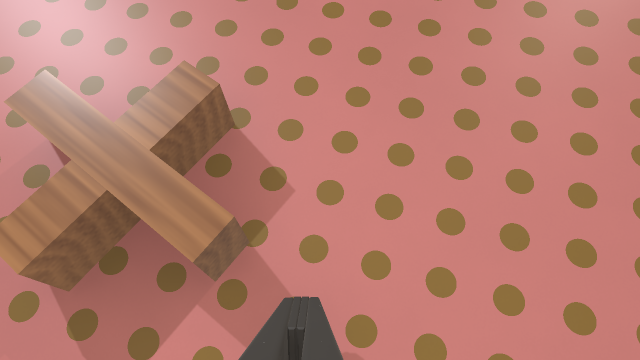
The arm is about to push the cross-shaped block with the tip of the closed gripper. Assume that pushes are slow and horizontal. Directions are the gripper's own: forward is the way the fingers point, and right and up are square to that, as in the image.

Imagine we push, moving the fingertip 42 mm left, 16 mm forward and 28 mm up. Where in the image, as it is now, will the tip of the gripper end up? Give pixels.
(188, 227)

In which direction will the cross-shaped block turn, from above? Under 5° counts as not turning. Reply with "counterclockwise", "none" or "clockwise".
none
